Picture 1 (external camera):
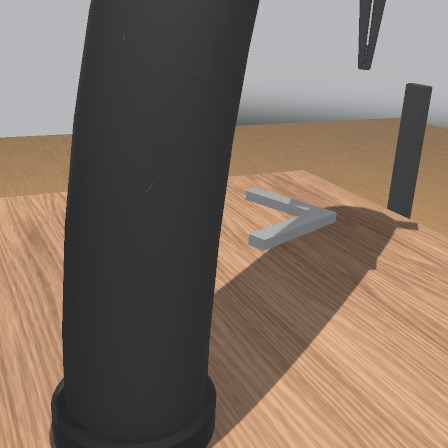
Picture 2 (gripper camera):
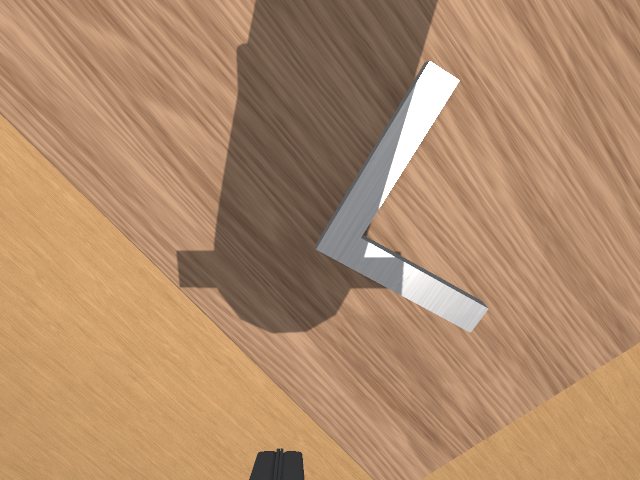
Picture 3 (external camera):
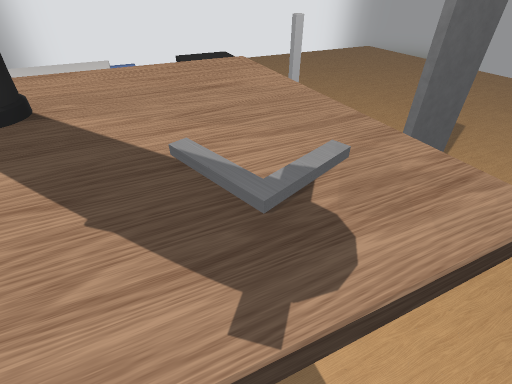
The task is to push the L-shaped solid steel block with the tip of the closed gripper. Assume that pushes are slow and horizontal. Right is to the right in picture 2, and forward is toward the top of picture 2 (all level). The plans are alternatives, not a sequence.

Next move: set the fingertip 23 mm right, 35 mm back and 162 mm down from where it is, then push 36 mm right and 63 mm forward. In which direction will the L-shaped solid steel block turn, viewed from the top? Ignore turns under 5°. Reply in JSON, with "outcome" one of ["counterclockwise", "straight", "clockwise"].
{"outcome": "straight"}

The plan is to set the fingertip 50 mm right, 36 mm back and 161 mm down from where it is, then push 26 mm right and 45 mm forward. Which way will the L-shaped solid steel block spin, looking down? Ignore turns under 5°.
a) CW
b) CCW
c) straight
b

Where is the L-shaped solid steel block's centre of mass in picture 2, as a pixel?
(397, 221)
